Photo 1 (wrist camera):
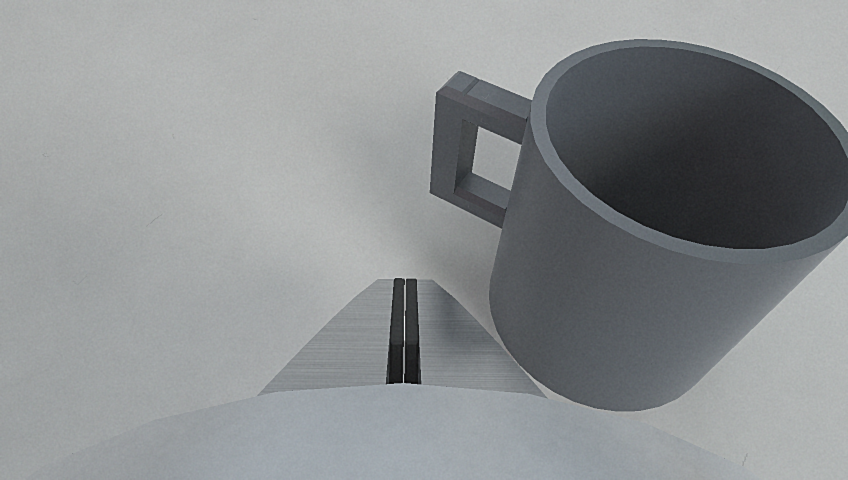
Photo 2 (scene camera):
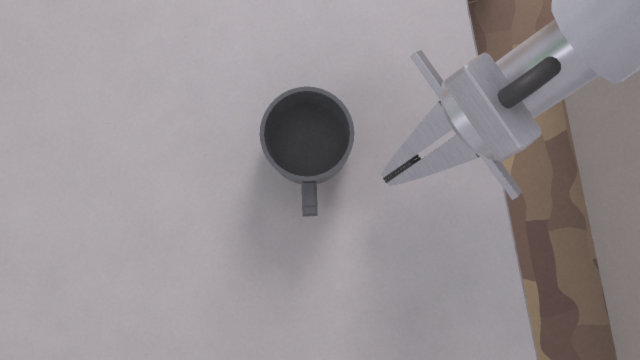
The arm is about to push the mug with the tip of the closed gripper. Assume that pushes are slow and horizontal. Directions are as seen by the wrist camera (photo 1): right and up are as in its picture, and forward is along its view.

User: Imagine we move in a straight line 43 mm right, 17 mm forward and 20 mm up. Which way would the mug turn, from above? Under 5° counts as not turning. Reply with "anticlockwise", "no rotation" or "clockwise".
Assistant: no rotation

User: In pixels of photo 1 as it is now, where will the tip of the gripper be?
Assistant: (575, 225)

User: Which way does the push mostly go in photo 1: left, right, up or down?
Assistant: right

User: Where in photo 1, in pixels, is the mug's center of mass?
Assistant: (610, 236)

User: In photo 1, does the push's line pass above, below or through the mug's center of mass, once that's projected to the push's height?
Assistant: Through it

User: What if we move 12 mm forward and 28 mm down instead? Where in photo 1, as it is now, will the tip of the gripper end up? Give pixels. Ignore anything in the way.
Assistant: (406, 421)

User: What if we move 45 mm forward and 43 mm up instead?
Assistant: (409, 152)

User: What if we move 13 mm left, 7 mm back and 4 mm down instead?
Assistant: (341, 336)
